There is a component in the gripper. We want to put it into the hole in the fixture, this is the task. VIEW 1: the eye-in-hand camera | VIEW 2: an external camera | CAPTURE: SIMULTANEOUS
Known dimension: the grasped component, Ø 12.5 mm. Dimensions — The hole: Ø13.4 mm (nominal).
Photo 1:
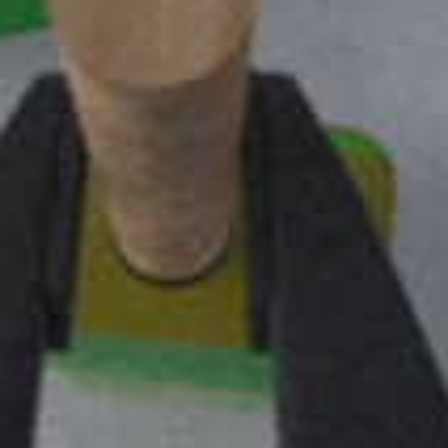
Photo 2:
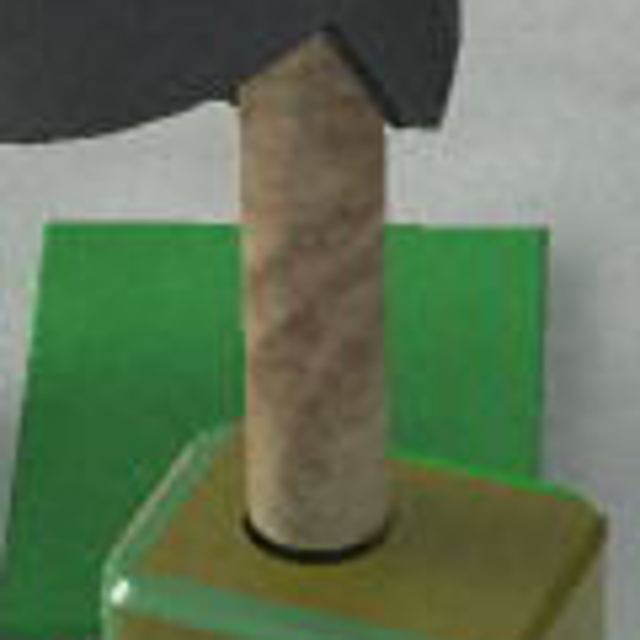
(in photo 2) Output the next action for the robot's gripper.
It's lined up and straight, so guide it straight in.
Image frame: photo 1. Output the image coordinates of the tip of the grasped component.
[171, 223]
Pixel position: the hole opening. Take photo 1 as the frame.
[171, 228]
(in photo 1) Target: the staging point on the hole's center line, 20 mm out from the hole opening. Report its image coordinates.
[169, 196]
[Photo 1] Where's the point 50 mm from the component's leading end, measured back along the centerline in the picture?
[163, 124]
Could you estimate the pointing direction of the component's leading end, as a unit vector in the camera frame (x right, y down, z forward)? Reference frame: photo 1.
[0.00, 0.20, 0.98]
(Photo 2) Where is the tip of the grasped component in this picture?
[319, 508]
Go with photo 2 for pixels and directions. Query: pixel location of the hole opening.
[318, 521]
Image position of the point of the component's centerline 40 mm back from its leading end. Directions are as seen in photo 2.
[312, 129]
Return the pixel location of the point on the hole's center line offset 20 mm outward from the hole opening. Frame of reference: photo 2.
[315, 335]
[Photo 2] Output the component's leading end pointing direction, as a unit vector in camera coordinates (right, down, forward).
[0.01, 0.79, 0.62]
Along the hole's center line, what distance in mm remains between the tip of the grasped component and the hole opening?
1.2 mm
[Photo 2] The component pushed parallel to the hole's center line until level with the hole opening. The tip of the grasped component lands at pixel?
[319, 518]
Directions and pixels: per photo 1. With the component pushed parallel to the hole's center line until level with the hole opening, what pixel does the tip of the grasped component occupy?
[171, 224]
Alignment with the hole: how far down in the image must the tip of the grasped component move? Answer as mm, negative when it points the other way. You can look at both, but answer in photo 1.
0.4
